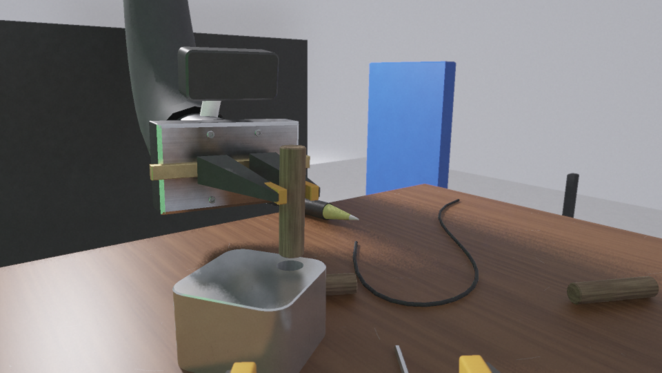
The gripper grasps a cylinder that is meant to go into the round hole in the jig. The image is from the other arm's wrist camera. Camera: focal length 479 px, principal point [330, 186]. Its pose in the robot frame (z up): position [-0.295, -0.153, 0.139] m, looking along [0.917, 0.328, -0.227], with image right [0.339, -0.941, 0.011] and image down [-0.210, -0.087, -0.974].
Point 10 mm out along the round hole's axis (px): [289, 248]
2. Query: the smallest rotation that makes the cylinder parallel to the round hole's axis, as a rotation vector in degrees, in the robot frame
[-1, -1, 0]
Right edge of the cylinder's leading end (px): [302, 254]
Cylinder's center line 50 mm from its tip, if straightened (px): [290, 166]
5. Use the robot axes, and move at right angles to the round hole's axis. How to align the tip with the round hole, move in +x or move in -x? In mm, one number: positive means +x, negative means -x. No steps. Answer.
-1
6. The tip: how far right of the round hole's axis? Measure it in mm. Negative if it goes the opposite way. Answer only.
1
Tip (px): [291, 254]
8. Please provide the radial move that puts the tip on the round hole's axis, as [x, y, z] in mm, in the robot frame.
[-1.0, 0.4, 0.0]
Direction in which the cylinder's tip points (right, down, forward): [-0.03, 0.98, 0.22]
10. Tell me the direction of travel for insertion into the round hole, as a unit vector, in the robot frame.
[0.00, 0.00, -1.00]
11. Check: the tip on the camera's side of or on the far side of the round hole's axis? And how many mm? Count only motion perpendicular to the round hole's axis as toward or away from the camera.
Far side, 1 mm
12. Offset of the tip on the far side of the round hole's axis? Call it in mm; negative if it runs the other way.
1
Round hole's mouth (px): [290, 265]
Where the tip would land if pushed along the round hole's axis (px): [291, 264]
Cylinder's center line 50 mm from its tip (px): [292, 166]
